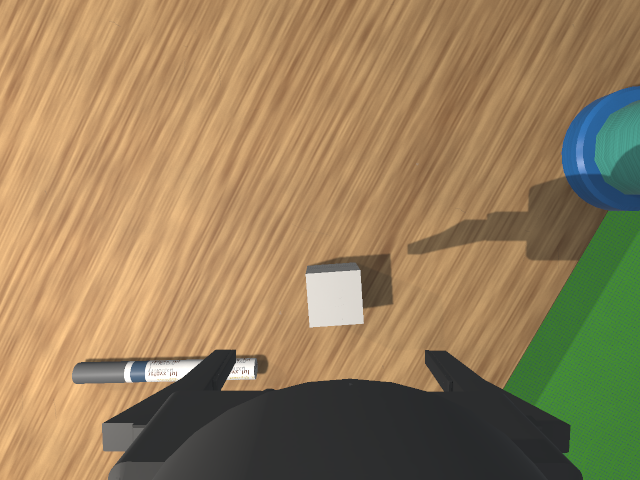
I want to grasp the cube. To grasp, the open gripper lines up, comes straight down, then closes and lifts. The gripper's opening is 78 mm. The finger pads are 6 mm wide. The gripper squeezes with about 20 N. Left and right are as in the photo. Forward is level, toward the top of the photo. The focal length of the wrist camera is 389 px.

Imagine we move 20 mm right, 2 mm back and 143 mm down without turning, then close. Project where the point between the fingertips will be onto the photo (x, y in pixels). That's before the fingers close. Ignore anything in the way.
(350, 288)

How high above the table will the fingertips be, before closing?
6 mm

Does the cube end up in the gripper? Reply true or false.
true

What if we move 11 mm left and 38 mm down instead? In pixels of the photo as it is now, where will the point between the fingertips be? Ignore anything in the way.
(307, 327)

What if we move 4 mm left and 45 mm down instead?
(319, 324)

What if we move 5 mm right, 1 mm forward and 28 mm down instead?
(338, 332)

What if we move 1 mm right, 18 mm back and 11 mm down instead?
(331, 384)

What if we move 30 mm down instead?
(328, 332)

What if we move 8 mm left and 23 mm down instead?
(312, 337)
